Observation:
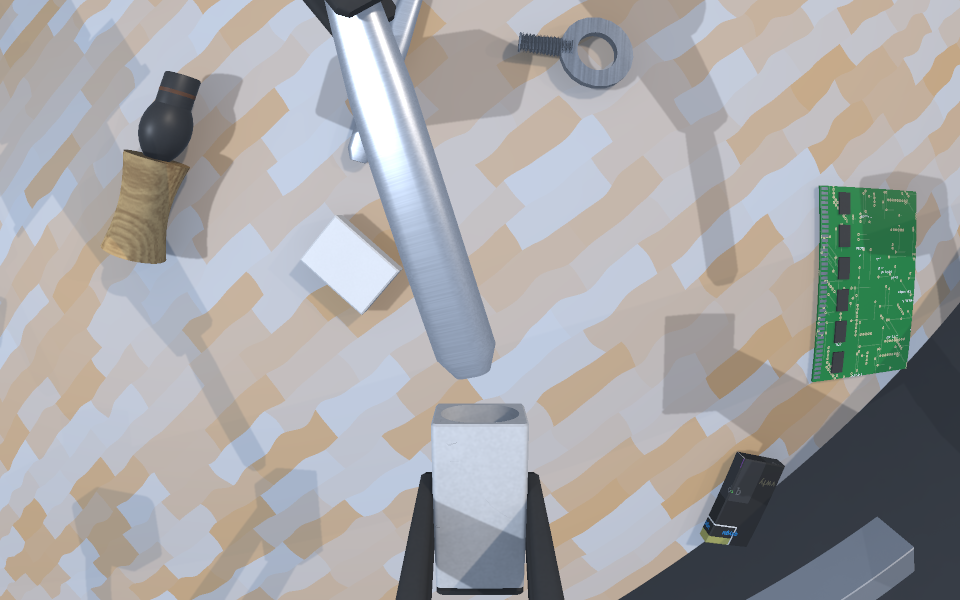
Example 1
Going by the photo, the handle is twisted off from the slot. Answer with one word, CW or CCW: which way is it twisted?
CW
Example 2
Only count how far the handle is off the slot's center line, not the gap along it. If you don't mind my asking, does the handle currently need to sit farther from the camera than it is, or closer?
farther
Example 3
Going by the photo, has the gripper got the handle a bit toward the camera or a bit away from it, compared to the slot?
A bit toward the camera, 12.4 mm.
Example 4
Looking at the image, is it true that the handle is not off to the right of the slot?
Yes
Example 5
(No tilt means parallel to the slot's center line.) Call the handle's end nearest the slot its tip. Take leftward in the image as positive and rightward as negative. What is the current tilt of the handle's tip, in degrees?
-17°
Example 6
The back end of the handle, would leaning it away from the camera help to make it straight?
Yes
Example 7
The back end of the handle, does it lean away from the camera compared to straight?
No
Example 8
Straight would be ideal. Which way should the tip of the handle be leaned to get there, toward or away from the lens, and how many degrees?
Toward the lens, 11°
